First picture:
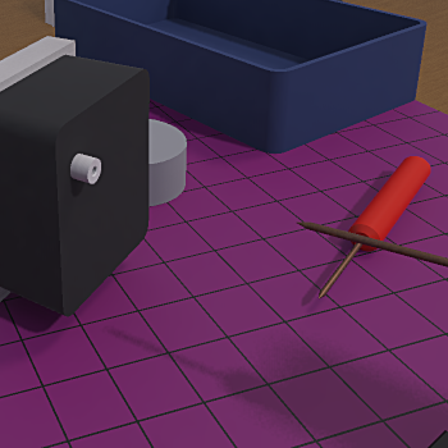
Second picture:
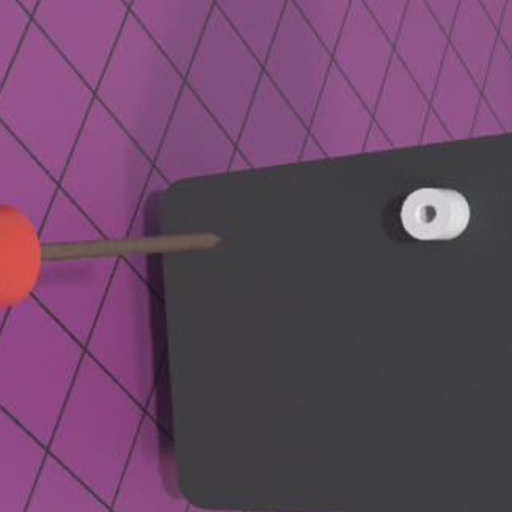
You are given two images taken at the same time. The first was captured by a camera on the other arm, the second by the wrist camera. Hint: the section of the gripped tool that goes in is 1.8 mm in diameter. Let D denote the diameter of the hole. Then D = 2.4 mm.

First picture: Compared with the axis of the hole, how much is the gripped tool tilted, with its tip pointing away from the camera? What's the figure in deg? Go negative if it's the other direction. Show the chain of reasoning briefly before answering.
If it were straight, the gripped tool would be seen about 78° from end-on
It's seen about 80° from end-on
Its tail end leans 80 - 78 = 2° farther from the camera, so its tip points closer to the camera
=> -2
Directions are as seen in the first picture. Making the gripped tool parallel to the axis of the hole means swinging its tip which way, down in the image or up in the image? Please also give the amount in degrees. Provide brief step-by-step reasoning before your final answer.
Tip at (296, 222)
20 mm back along its center line: (395, 248)
If it were straight, that would be at (394, 250)
The difference has a component of 1.9 px up in the image
At about 4.7 px/mm, that's 1.9 / 4.7 = 0.4 mm
Its tail end leans asin(0.4 / 20) = 1° that way, so its tip points down in the image
=> Up, 1°
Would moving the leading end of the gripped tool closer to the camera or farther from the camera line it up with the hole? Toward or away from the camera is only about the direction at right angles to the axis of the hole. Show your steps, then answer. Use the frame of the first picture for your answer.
The first picture: tip at (296, 222), hole at (94, 171)
The second picture: tip at (220, 239), hole at (426, 214)
Let g be the gap along the axis, d the offset away from the first picture's camera, and s the offset downward in the first picture
s ≈ -1.7 mm
In the first picture it looks 47.0 mm out along the axis: 0.89 g + 0.45 d = 47.0
In the second picture it looks 3.3 mm across the axis (down is positive): 0.89 d - 0.45 s = 3.3
Solving: g = 51.4 mm, d = 2.8 mm
=> Closer
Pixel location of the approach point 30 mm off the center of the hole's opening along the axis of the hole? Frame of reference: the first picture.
(201, 202)
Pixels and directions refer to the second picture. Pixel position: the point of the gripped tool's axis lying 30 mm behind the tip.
(58, 251)
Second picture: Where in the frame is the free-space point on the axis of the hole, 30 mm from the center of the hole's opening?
(314, 212)
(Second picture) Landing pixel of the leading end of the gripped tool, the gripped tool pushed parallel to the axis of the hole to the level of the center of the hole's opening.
(426, 238)
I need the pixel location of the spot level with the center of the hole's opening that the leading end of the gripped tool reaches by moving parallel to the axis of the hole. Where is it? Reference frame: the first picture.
(100, 166)
